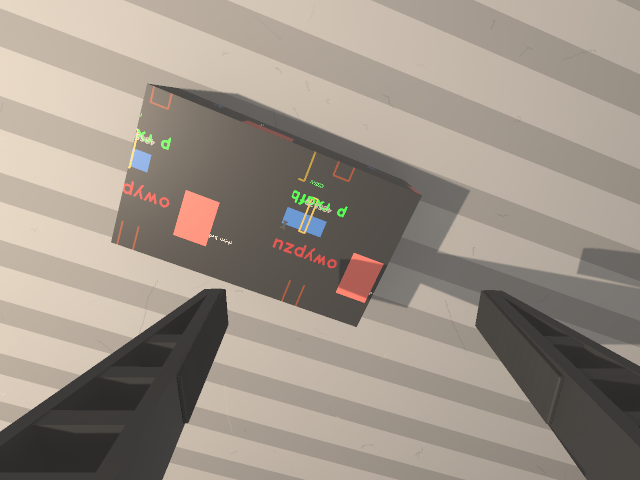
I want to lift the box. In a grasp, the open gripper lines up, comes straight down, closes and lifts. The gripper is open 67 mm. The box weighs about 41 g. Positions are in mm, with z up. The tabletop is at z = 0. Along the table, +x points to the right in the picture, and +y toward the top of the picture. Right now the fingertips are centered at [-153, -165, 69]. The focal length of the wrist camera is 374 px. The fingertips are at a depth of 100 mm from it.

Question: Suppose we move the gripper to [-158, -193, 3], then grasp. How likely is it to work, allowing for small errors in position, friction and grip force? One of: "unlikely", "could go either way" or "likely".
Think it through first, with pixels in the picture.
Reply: Open fingertips: [252, 289] and [397, 290]
Their height above the table: 3 mm
Way in: clear.
The fingers overlap it by 26 mm from their tips.
They meet a corner or a slope.
That's too steep for friction to hold.
Answer: unlikely

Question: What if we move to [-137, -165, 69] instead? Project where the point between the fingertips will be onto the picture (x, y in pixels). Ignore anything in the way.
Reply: [411, 307]

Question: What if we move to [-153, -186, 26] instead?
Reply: [341, 301]

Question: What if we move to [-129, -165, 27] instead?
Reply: [405, 250]

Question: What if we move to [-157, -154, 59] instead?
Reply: [336, 255]

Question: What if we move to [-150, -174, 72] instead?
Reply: [361, 343]

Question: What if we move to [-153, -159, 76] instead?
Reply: [355, 300]

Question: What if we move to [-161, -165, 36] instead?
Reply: [319, 260]
